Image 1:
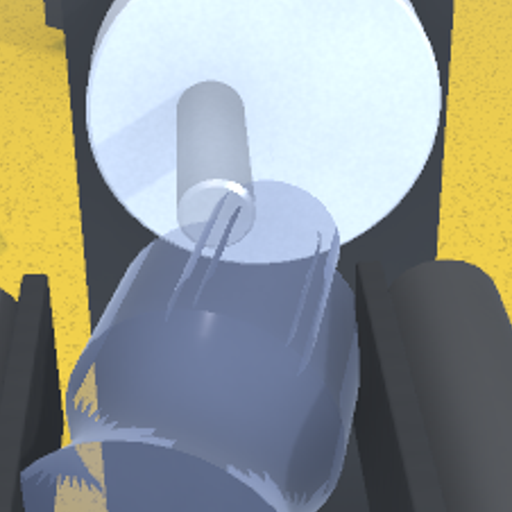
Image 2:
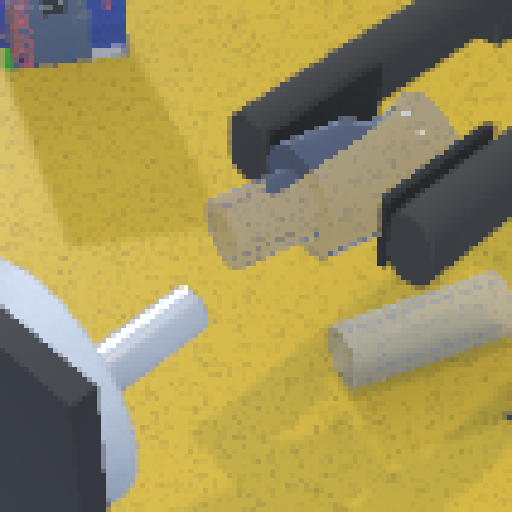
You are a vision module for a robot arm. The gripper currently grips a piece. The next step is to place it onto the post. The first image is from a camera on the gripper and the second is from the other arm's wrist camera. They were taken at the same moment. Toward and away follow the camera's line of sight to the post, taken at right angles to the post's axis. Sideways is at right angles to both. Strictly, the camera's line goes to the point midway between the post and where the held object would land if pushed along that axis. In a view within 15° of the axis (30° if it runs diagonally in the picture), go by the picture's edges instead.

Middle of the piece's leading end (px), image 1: (273, 238)
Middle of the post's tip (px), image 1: (216, 216)
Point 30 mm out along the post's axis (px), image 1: (226, 378)
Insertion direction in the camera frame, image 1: [-0.03, -0.48, 0.88]
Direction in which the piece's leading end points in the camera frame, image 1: [0.22, -0.46, 0.86]
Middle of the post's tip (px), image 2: (193, 306)
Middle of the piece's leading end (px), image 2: (223, 235)
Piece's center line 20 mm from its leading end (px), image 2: (312, 196)
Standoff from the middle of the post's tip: 13.3 mm
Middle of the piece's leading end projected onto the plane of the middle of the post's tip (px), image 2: (171, 271)
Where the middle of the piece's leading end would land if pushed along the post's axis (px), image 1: (265, 177)
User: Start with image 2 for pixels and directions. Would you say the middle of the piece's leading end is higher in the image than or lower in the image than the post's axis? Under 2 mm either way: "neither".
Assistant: Higher
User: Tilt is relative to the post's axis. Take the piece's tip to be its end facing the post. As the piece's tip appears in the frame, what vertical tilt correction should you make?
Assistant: Tip tilted down
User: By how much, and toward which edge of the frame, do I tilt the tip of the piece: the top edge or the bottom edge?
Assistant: 11° toward the bottom edge
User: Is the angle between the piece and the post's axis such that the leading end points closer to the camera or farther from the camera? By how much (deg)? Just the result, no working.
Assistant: 10 deg farther
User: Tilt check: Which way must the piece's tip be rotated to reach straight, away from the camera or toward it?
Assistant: The tip must be rotated 10° toward the camera.
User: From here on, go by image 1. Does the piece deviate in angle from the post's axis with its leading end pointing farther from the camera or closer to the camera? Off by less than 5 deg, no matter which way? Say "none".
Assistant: none
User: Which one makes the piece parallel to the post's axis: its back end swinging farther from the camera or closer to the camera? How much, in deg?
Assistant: 2 deg farther
